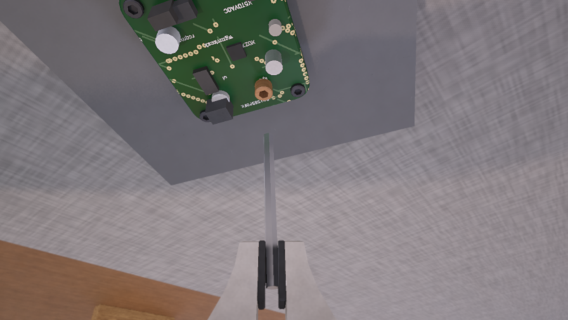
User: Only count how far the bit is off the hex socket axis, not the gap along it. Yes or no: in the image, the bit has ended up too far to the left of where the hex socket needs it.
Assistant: No
